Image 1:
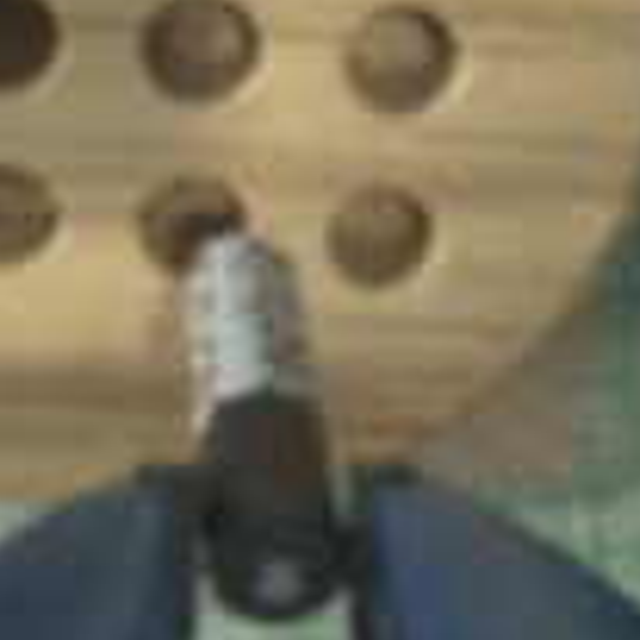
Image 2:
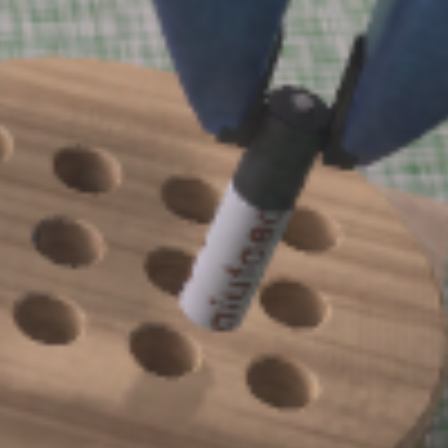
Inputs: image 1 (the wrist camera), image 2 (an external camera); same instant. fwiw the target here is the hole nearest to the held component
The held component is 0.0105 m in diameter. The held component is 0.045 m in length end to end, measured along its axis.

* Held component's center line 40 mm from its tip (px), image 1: (274, 540)
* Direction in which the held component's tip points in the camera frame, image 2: [-0.20, 0.74, 0.65]
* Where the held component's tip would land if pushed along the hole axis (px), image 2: (195, 357)
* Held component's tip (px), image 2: (211, 309)
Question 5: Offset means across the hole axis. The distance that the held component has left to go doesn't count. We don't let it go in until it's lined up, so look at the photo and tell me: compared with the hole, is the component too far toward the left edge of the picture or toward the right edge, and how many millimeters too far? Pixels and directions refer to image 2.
Toward the right edge, 5 mm
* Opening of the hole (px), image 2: (164, 349)
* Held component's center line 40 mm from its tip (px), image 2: (292, 127)
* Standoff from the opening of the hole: 11 mm
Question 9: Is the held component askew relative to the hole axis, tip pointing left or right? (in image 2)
Left
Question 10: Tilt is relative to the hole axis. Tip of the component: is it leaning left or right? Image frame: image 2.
Left.
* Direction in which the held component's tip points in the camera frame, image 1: [-0.07, -0.52, 0.85]
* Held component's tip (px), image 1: (243, 282)
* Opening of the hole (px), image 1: (194, 230)
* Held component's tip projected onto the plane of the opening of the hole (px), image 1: (245, 230)
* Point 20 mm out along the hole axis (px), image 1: (185, 330)
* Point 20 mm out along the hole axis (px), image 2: (193, 261)
